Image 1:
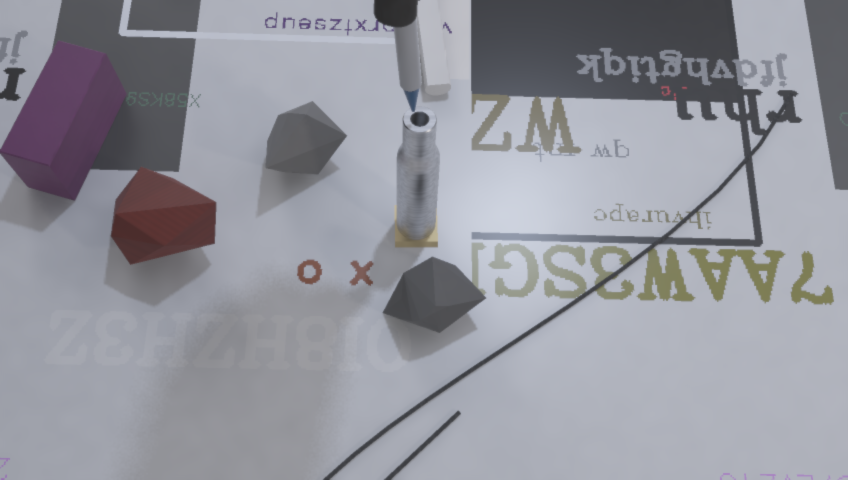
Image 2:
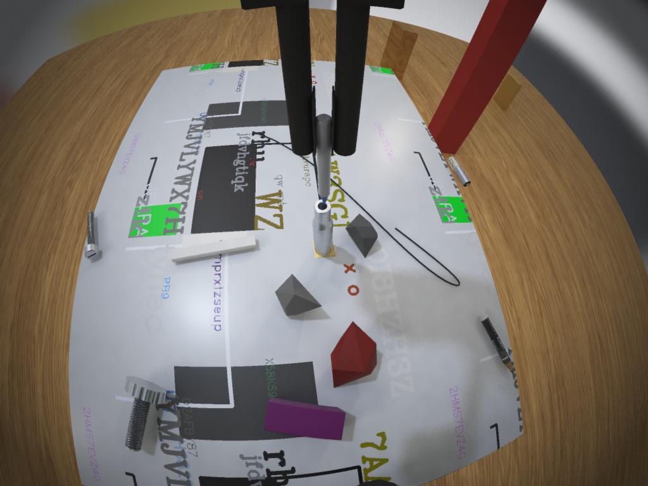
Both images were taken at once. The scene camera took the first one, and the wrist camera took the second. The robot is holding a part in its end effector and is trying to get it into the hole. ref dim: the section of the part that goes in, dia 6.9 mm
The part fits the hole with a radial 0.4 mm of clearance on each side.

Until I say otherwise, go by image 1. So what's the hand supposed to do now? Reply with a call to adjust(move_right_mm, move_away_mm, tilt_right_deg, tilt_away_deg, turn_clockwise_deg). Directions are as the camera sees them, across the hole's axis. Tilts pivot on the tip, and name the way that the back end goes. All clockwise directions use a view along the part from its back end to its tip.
adjust(2.6, 1.2, 4, -1, 0)
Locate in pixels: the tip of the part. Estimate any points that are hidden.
(413, 110)
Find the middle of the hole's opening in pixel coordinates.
(419, 119)
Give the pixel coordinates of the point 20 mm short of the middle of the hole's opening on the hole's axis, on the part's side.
(420, 85)
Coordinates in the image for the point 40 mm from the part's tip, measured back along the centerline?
(406, 38)
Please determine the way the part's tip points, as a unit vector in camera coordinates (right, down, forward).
[0.05, 0.52, 0.85]
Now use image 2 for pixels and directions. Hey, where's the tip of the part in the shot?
(324, 203)
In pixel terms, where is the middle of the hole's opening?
(322, 206)
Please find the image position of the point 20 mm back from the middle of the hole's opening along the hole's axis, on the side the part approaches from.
(322, 190)
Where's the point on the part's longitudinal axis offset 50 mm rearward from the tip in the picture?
(324, 162)
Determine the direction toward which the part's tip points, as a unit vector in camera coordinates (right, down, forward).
[0.01, 0.37, 0.93]
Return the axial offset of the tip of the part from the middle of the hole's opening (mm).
7 mm
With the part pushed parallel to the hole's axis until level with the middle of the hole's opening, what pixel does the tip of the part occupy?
(324, 208)
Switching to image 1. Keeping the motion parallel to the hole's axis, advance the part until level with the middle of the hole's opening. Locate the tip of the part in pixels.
(413, 121)
